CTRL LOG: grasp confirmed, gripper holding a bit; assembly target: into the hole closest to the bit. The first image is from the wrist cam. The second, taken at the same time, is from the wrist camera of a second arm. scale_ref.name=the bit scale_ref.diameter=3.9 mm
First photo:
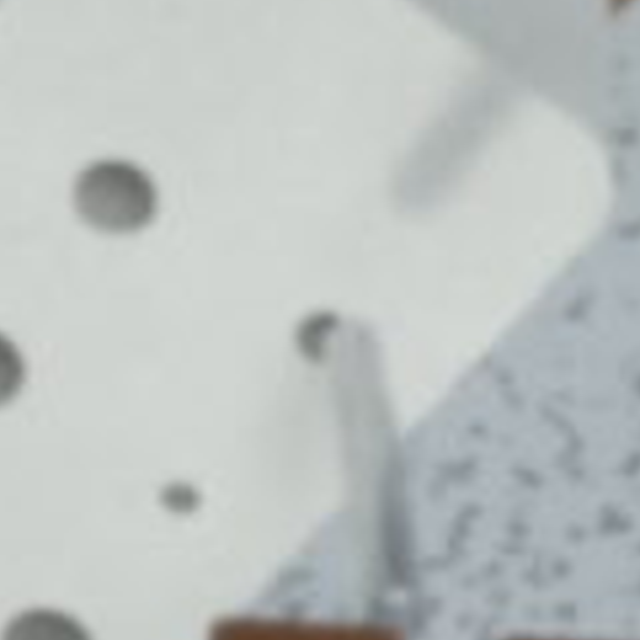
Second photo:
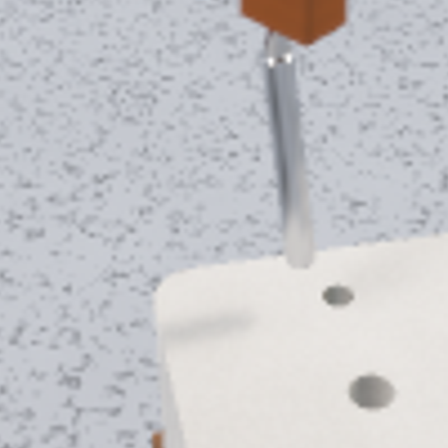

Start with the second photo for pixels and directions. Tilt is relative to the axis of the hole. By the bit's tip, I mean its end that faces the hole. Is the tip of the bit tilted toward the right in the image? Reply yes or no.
yes
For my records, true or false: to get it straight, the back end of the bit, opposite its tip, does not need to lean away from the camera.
True
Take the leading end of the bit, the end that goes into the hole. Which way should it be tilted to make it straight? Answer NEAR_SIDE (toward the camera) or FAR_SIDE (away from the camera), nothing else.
FAR_SIDE
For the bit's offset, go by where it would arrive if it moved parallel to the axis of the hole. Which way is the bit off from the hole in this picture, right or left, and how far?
Left, 4.8 mm
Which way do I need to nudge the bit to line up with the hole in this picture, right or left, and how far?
Right, 4.8 mm
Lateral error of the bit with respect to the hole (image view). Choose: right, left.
Left
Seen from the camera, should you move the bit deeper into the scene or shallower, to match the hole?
Deeper
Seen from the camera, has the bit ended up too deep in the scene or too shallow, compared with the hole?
Too shallow
